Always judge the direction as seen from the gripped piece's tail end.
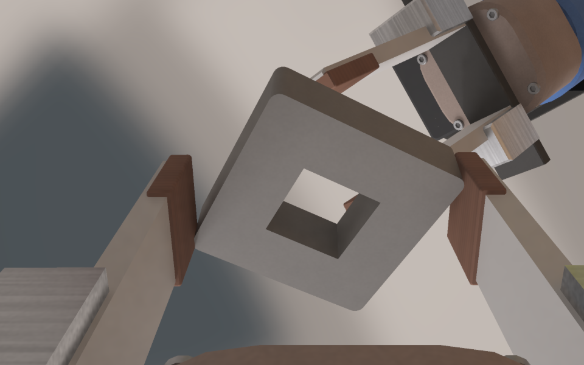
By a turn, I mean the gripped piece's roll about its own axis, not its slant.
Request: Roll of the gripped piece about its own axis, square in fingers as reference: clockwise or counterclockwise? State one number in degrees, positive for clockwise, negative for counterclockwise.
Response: 28
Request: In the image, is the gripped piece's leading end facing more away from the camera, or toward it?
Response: Away
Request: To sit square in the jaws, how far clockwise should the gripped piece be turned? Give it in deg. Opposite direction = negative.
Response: -28
